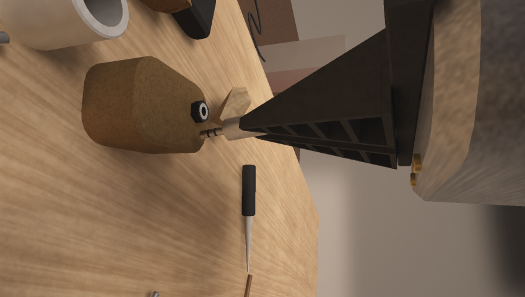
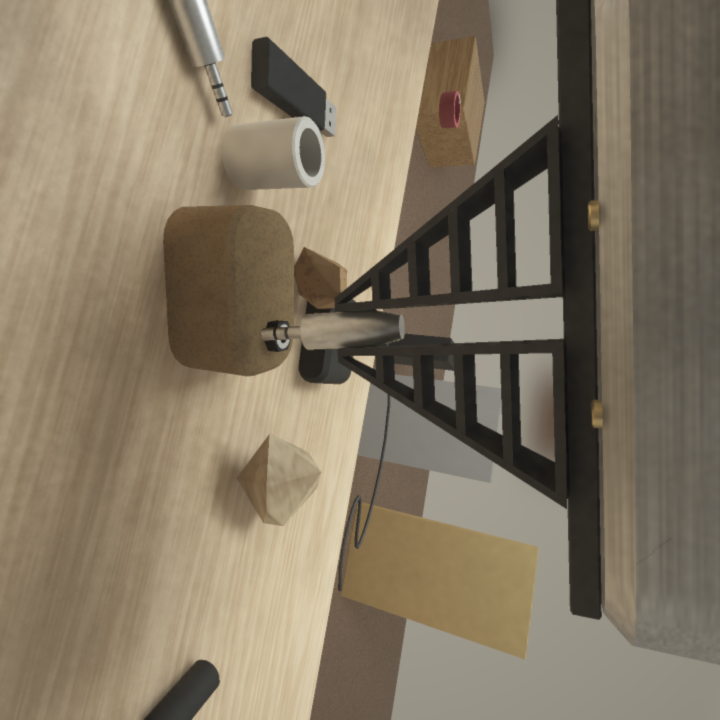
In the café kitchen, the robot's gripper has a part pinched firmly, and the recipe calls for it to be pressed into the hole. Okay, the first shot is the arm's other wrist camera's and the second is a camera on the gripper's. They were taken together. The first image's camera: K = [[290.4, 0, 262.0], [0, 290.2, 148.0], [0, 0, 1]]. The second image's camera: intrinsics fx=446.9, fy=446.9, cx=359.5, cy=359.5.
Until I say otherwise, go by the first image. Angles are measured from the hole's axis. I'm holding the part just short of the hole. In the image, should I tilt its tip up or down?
Up
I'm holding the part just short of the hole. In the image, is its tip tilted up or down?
Down
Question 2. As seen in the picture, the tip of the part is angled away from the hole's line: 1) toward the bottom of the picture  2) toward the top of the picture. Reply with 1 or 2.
1
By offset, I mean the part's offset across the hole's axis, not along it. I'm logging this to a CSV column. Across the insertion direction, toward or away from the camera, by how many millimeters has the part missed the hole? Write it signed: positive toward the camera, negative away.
4.8
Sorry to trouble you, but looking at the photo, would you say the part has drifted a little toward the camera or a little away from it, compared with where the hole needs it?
toward
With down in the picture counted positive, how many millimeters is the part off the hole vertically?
10.4 mm
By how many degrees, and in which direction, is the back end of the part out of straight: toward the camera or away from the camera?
6°, toward the camera
